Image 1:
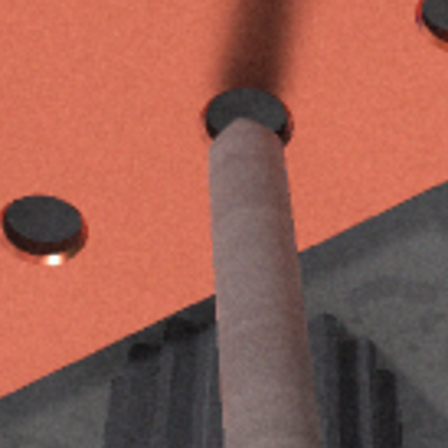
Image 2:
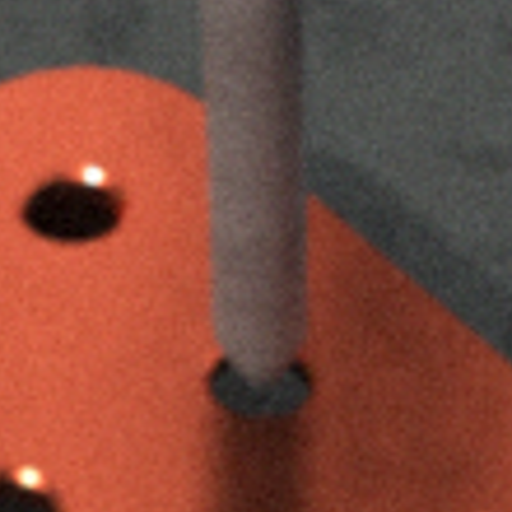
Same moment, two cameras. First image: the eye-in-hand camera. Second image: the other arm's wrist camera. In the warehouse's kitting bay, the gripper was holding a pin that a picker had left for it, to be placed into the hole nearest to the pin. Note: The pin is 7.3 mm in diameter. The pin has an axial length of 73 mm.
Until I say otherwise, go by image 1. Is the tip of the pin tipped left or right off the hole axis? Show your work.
Tip at [243, 128]
30 mm back along its center line: [265, 357]
If it were straight, that would be at [231, 371]
The difference has a component of 33.2 px right
At about 12.61 px/mm, that's 33.2 / 12.61 = 2.6 mm
Its tail end leans asin(2.6 / 30) = 5° that way, so its tip points left
Answer: Left
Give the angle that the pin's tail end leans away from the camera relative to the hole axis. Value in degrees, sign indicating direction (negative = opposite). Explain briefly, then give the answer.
If it were straight, the pin would be seen about 39° from end-on
It's seen about 37° from end-on
Its tail end leans 39 - 37 = 2° towards the camera, so its tip points away from the camera
Answer: -2
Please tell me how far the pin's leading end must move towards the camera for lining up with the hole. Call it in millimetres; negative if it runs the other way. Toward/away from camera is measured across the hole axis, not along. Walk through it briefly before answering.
Image 1: tip at [243, 128], hole at [245, 125]
Image 2: tip at [262, 374], hole at [260, 375]
Let g be the gap along the axis, d the offset away from image 1's camera, and s the offset to the right in image 1
s ≈ -0.2 mm
In image 1 it looks 0.3 mm out along the axis: 0.63 g + 0.78 d = 0.3
In image 2 it looks 0.1 mm across the axis (right is positive): 1.0 d - 0.09 s = 0.1
Solving: g = 0.4 mm, d = 0.1 mm
Answer: +0.1
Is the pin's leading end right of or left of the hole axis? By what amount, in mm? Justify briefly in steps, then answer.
Tip at [243, 128], hole at [245, 125]
Gap along the axis ≈ 0.3 mm
Pushed straight in, it lands at [243, 126]
Its miss has a component of 2.5 px left
Scale that way ≈ 10.42 px/mm
Offset = 2.5 / 10.42 = 0.2 mm
Answer: Left, 0.2 mm
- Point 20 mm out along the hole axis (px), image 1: [238, 276]
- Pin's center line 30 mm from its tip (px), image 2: [253, 53]
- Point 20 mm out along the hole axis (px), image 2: [270, 181]
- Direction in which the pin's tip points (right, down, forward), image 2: [0.03, 0.76, 0.64]
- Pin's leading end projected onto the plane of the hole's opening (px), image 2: [262, 377]
